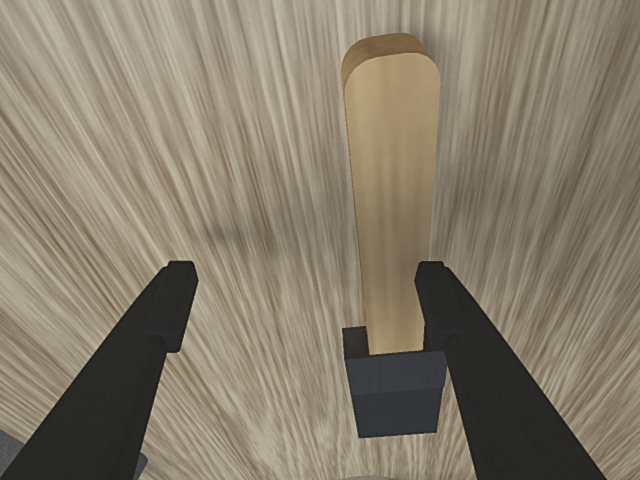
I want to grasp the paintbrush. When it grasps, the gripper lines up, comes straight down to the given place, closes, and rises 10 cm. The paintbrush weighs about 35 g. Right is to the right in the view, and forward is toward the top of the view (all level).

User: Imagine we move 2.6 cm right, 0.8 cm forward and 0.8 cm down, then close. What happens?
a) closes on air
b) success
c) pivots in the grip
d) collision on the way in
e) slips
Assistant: b
